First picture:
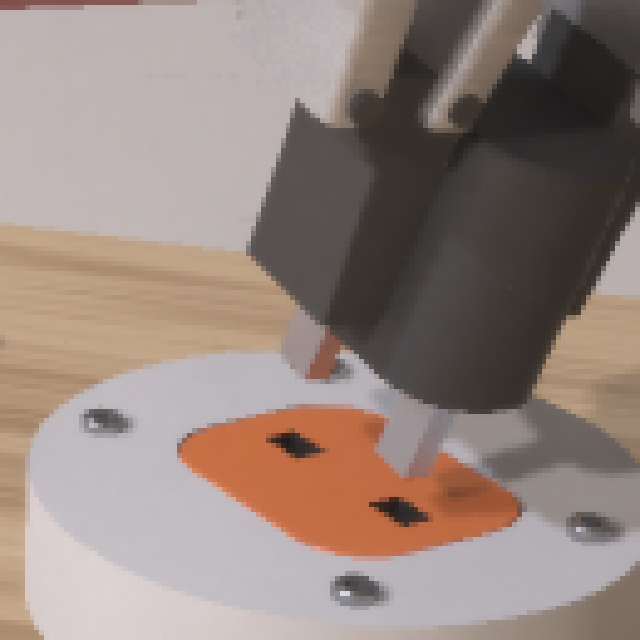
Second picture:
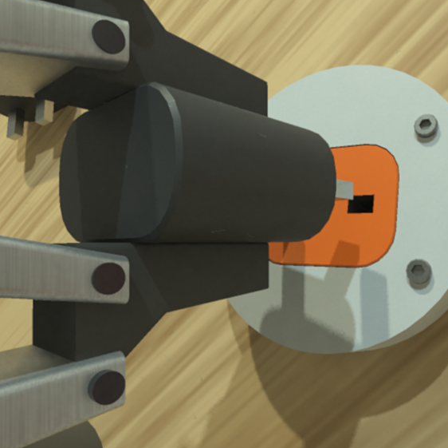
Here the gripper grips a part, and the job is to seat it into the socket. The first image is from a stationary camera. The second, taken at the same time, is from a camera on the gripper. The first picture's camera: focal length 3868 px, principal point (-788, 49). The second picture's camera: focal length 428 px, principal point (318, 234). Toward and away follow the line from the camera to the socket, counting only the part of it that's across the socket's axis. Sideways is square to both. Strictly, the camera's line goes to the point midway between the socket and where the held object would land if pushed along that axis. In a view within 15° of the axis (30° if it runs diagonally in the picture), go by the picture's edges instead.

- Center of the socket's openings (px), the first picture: (347, 477)
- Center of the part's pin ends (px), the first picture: (349, 417)
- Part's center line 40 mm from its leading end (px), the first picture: (461, 161)
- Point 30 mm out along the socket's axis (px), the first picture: (360, 270)
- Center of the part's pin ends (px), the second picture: (308, 195)
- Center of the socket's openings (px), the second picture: (322, 205)
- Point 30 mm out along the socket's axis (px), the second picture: (262, 167)
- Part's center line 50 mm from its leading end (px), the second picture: (111, 171)
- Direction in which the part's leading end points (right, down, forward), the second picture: [0.63, 0.01, 0.77]
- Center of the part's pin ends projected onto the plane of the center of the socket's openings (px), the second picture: (323, 205)
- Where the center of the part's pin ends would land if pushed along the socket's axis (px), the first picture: (345, 477)
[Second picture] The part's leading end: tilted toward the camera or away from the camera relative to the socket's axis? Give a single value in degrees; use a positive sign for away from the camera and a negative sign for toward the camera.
-6
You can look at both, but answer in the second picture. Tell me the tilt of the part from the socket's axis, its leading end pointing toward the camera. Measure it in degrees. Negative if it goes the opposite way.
6
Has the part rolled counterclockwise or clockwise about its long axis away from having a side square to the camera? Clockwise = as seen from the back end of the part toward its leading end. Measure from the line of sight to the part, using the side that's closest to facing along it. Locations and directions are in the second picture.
Counterclockwise
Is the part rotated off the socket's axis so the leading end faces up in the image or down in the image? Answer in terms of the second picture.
Up
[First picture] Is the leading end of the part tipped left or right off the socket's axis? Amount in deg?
Left, 17°
